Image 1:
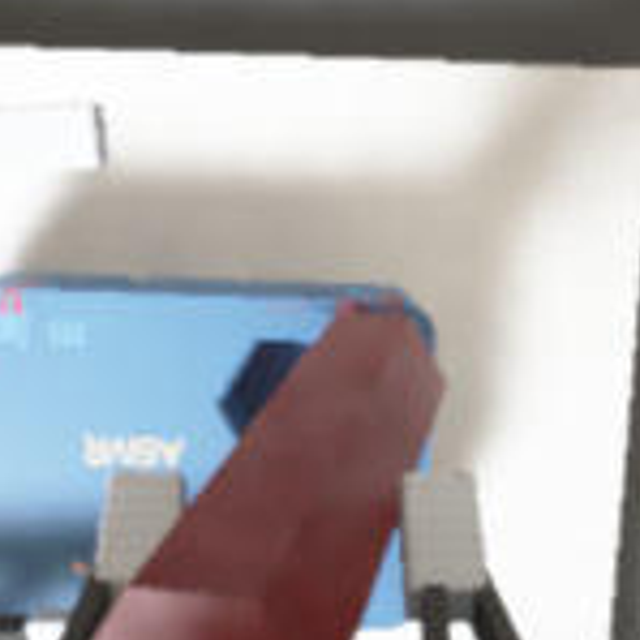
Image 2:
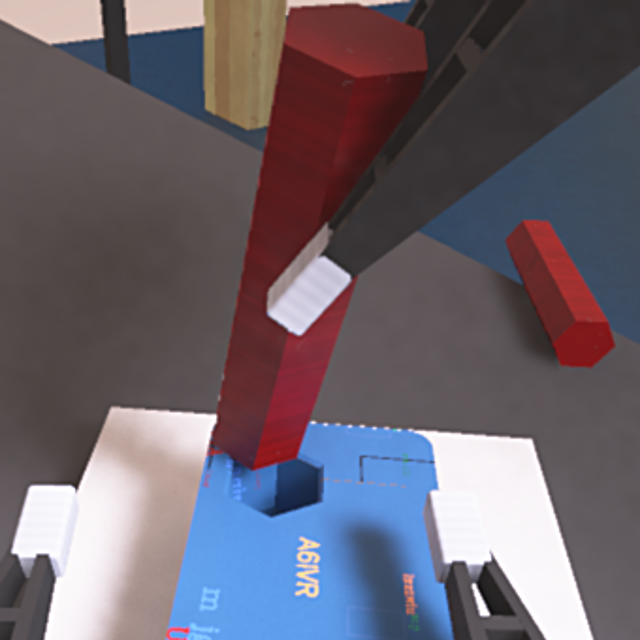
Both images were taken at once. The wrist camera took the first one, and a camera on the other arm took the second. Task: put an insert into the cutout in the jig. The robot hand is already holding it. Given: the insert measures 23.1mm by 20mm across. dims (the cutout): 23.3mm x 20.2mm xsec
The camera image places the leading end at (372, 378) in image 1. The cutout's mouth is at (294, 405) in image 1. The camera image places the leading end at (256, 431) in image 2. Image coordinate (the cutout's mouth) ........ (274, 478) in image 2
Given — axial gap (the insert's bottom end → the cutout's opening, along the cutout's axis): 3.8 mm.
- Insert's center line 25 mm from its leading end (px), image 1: (341, 433)
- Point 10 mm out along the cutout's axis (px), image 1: (294, 417)
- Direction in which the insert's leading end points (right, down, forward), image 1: [0.25, -0.31, 0.92]
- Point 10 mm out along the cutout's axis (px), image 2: (276, 444)
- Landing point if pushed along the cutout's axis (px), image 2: (256, 444)
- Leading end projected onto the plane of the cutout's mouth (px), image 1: (370, 374)

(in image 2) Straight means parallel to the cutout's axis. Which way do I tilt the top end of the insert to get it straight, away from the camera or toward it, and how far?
Away from the camera, 13 degrees

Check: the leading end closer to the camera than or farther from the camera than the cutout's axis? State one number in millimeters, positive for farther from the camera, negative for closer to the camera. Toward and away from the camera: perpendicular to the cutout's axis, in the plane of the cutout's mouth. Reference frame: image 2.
+11.9

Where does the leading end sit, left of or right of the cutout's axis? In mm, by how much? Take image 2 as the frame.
4.7 mm left

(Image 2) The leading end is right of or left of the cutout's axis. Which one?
Left

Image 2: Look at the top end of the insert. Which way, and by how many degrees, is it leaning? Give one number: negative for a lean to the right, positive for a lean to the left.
-8°

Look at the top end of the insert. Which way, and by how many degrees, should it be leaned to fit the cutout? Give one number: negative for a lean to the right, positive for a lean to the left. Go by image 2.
+8°

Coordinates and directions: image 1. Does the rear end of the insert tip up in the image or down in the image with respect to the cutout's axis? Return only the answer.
Down

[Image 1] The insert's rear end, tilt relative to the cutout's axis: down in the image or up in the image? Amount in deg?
8 degrees down
